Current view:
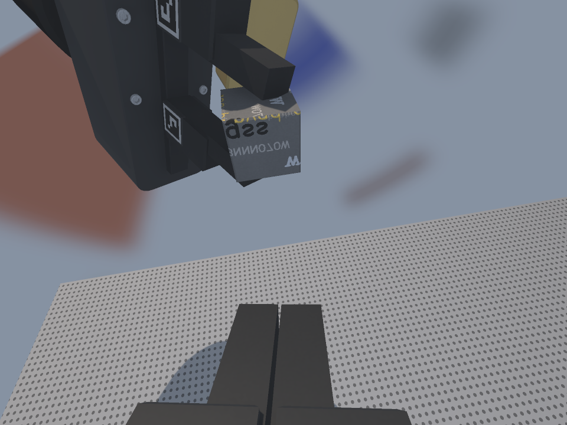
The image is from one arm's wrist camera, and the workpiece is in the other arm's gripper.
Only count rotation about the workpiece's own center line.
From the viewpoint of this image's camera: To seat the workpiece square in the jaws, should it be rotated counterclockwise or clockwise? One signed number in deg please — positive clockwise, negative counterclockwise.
18
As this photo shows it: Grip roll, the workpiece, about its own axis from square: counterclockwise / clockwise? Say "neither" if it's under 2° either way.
counterclockwise
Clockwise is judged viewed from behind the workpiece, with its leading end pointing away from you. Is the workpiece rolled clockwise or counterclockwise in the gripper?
clockwise
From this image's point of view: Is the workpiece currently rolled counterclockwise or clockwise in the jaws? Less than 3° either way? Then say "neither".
counterclockwise
